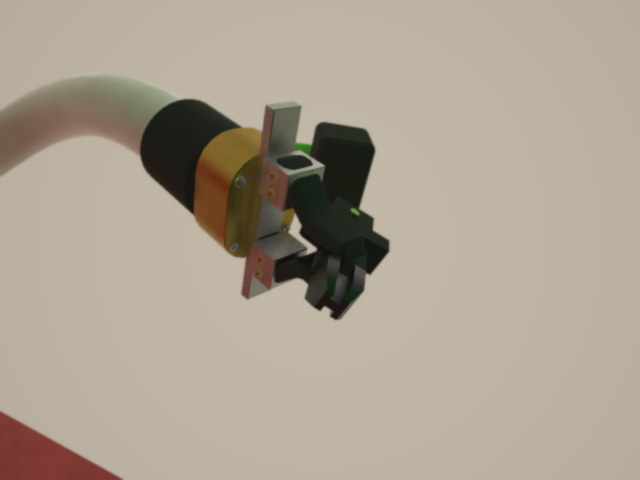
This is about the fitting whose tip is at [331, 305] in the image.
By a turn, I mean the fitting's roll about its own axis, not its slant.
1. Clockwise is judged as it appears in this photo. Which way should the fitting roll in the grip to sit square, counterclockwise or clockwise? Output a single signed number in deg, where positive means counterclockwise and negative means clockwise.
+19.6
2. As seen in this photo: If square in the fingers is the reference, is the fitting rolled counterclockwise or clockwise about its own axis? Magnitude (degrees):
Clockwise, 19.6 degrees
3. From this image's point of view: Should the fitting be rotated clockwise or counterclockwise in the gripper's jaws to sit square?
Counterclockwise
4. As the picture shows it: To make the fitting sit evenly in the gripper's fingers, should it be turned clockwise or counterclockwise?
Counterclockwise
